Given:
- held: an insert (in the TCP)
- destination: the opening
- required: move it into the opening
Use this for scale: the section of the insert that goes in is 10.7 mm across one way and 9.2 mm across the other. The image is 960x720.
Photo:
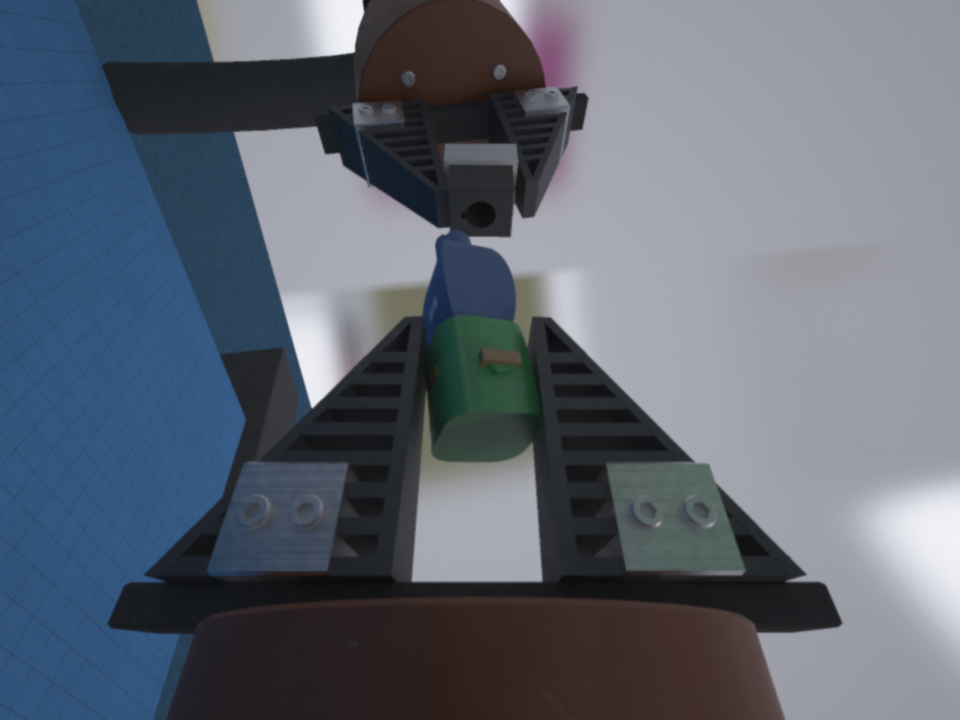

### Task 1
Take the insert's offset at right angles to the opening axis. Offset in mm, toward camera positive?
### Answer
-1.9 mm

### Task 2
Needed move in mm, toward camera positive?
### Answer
1.9 mm

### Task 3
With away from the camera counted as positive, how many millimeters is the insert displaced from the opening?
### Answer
1.9 mm

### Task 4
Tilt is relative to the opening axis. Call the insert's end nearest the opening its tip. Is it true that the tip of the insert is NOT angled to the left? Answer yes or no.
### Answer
no

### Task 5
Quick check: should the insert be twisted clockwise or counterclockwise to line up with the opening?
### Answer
counterclockwise

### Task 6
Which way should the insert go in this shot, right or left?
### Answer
It should go right.

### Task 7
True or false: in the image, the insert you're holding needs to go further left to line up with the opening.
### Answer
False
